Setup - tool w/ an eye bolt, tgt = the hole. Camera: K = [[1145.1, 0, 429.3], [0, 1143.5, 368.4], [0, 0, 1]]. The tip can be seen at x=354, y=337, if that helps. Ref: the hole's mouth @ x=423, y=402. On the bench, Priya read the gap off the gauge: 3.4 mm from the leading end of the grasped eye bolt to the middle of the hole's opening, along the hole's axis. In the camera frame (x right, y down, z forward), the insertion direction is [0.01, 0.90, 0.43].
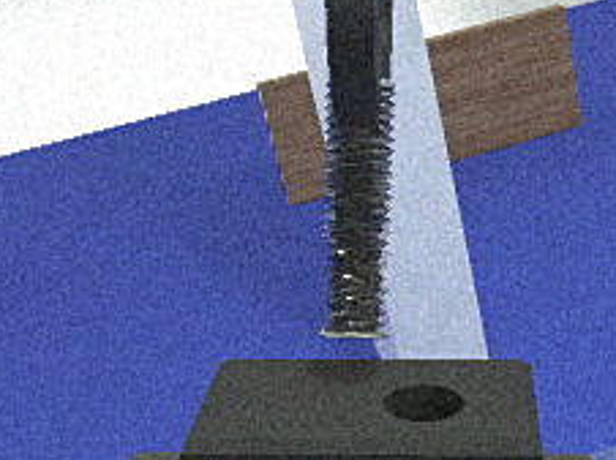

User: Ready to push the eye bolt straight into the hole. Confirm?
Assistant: No. Tilt the eye bolt's rear end 3° left and 22° to the near side, pivoting on its tip. Move the eye bolt 5.5 mm right and 5.7 mm to the near side. Then guide it straight in.
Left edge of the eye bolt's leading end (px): x=320, y=336
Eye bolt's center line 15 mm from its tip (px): x=359, y=157
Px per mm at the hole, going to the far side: 5.6
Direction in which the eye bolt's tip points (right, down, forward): [-0.03, 1.00, 0.06]
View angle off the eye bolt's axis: 88°
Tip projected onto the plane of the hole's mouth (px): x=356, y=374
